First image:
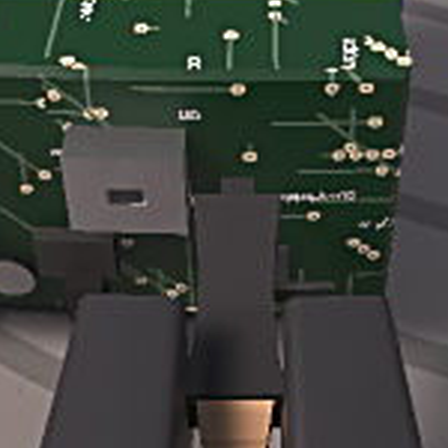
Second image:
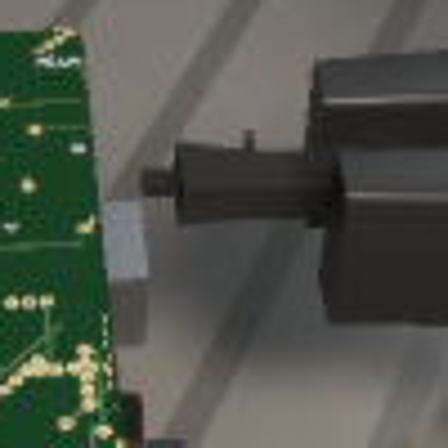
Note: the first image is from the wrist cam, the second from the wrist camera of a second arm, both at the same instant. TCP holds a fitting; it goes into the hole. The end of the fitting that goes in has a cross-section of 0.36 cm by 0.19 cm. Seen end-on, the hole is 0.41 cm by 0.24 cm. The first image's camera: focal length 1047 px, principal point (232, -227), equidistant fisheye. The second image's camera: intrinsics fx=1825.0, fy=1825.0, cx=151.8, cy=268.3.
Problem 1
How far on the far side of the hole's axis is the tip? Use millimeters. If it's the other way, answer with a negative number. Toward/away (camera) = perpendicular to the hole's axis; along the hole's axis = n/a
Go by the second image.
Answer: +7
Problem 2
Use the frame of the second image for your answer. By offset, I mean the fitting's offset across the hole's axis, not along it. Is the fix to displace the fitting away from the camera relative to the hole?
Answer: No
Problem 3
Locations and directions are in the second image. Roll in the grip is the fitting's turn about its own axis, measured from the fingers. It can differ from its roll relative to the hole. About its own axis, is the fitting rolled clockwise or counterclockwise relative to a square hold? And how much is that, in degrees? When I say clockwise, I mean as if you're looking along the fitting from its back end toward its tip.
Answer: Unclear from this view: probably between 13° clockwise and 15° counterclockwise. I'd look again from closer, or from another side.
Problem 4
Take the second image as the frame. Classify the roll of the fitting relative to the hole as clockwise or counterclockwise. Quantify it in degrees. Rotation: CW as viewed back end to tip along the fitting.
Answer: Can't tell exactly from this view: somewhere between 8° clockwise and 20° counterclockwise. A closer look or another angle would help.
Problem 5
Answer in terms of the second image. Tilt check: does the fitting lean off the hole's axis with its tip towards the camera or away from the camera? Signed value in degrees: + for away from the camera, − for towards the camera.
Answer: -3
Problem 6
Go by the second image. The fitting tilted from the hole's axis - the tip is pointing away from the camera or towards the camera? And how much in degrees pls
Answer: towards, 3°
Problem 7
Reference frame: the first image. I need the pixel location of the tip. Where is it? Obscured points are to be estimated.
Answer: (237, 182)
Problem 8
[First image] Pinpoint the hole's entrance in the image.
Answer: (125, 197)
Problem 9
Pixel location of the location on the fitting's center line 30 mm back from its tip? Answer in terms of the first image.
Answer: (234, 419)
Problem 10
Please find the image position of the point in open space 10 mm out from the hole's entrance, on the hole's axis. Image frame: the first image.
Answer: (116, 262)
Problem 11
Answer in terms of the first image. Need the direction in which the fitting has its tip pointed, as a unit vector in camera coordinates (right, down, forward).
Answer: [0.01, -0.45, 0.90]
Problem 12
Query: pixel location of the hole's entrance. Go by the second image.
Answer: (142, 273)
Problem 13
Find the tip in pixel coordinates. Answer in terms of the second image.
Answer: (142, 182)
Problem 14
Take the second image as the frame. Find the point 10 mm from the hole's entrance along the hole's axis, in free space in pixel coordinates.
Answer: (221, 270)
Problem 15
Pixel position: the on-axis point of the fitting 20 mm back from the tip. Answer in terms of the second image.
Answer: (294, 184)
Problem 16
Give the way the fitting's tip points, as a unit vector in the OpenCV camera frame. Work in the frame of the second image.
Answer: [-0.99, -0.01, -0.14]
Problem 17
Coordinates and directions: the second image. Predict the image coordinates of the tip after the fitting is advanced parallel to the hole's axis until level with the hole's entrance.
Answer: (135, 183)
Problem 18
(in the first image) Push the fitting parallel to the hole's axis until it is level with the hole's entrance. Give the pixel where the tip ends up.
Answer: (237, 176)
